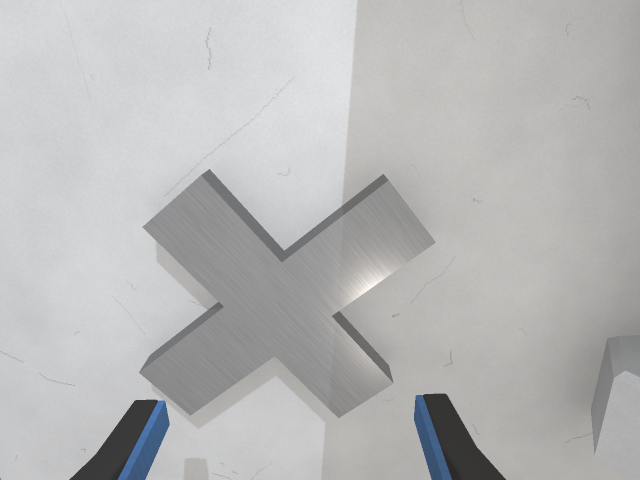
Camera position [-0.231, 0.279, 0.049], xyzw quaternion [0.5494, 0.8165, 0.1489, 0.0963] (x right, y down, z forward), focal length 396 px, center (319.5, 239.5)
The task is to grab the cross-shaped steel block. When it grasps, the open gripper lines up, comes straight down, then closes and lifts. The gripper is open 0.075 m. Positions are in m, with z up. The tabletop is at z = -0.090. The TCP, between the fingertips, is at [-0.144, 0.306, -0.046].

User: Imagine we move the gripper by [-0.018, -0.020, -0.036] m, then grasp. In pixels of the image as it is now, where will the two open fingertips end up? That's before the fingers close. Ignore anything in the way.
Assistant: [162, 286] and [365, 281]

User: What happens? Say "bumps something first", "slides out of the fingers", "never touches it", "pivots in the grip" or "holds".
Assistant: bumps something first

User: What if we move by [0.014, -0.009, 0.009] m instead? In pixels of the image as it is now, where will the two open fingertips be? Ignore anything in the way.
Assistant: [112, 462] and [370, 456]
